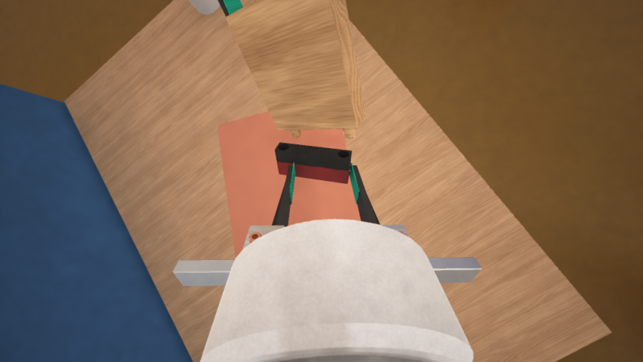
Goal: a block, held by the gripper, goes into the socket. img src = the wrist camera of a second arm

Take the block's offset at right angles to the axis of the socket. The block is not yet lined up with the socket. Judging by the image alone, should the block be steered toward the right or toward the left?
Toward the left
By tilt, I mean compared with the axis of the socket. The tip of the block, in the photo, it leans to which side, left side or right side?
right
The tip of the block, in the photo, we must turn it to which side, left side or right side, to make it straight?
left
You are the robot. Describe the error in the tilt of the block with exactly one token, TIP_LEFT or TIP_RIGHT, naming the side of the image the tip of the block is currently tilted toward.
TIP_RIGHT
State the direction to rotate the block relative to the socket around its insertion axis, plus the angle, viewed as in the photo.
counterclockwise, 17°
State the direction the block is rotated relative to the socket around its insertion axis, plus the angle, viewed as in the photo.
clockwise, 17°
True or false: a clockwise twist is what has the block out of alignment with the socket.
True
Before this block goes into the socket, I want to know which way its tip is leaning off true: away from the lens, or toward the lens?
Toward the lens
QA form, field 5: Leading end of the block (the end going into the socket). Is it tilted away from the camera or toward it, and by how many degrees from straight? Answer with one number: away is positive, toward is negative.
-4°
